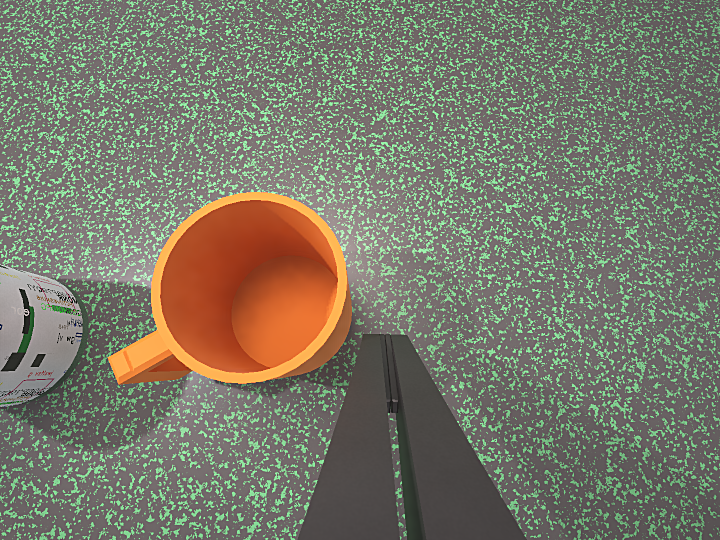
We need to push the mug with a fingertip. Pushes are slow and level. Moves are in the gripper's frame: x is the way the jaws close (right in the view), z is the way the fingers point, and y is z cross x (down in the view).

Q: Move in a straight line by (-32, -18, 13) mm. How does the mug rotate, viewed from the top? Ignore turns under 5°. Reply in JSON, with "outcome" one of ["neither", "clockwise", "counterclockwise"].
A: {"outcome": "counterclockwise"}

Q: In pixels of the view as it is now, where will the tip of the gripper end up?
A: (314, 287)

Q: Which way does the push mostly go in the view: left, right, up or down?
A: left
